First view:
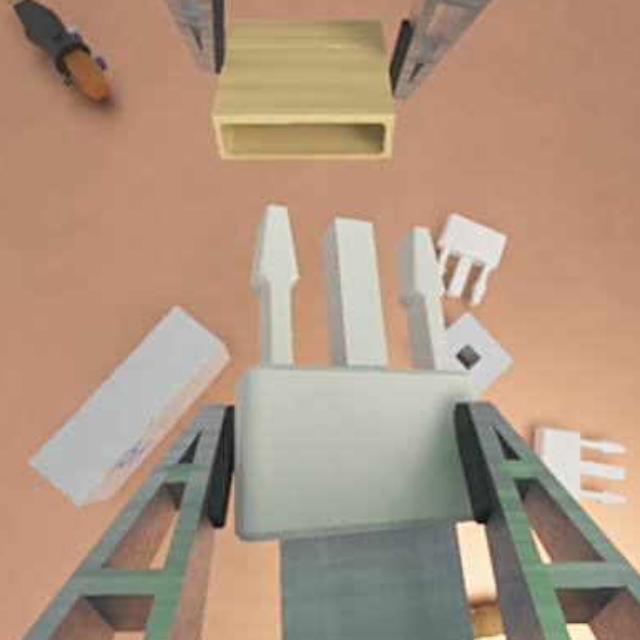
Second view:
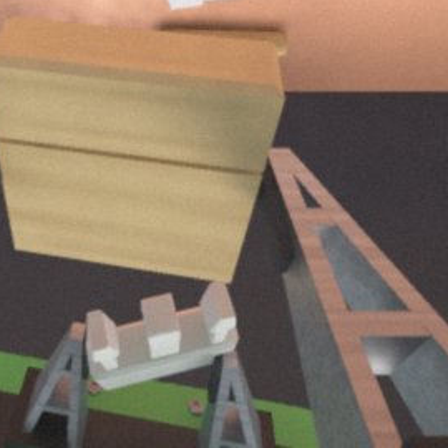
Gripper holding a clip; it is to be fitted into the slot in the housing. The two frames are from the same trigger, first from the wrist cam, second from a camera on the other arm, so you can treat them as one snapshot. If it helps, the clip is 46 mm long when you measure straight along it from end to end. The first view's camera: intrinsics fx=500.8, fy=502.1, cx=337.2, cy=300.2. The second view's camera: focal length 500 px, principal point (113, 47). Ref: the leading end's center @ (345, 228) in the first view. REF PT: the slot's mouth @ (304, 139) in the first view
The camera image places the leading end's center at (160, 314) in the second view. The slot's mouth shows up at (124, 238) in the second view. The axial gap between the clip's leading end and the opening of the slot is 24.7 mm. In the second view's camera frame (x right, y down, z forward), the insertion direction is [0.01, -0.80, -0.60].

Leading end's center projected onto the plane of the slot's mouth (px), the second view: (169, 244)
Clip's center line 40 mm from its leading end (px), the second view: (162, 349)
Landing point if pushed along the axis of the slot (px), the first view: (342, 140)
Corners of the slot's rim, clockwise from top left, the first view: (218, 123), (387, 122), (384, 154), (225, 155)
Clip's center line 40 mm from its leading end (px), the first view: (368, 478)
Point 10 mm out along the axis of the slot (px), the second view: (123, 270)
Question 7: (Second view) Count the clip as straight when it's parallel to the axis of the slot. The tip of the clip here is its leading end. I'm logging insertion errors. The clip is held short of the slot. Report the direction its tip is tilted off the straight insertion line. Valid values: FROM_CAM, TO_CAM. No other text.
TO_CAM
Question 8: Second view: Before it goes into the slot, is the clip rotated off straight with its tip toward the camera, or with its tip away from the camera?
It's rotated with its tip toward the camera.
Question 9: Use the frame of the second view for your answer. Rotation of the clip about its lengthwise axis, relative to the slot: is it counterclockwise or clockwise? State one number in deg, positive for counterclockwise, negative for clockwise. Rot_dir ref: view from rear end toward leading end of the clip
-20
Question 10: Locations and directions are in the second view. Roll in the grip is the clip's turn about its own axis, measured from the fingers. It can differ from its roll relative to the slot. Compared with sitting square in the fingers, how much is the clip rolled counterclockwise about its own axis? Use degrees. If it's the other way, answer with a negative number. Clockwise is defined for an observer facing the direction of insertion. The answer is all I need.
-20
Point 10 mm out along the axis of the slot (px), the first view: (302, 171)
